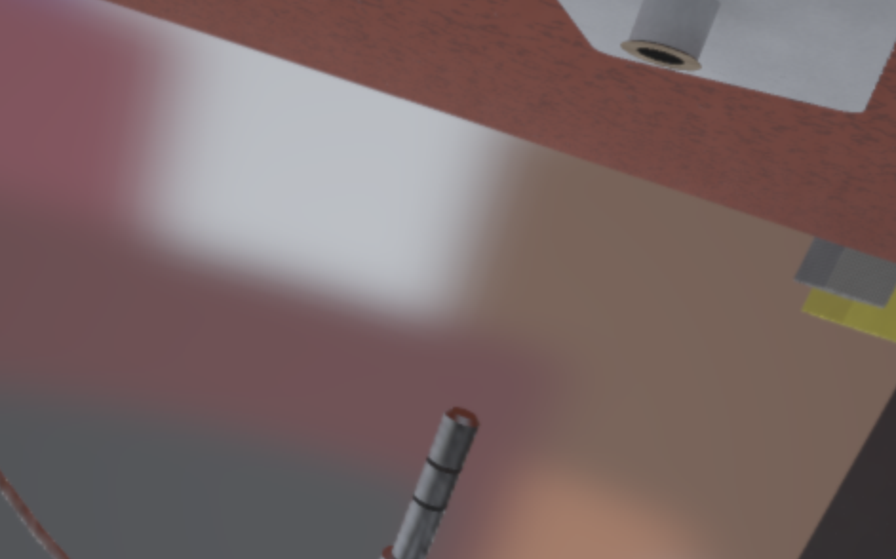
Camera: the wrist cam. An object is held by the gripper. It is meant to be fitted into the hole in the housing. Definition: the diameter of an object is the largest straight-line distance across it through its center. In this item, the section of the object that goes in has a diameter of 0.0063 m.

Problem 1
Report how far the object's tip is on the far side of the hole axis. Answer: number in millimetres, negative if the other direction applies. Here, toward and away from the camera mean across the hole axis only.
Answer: 4.7
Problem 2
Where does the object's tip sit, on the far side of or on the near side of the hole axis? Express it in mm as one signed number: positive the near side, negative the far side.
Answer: -4.7
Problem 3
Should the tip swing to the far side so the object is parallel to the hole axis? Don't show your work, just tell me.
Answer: Yes
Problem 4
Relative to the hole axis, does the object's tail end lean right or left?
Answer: Left
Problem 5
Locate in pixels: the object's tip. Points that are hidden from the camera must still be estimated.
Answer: x=464, y=413
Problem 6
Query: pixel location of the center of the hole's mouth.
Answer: x=660, y=56
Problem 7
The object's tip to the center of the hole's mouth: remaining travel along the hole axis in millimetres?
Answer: 55.9 mm
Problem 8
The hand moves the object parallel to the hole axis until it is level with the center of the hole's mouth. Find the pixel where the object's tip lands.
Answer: x=595, y=44
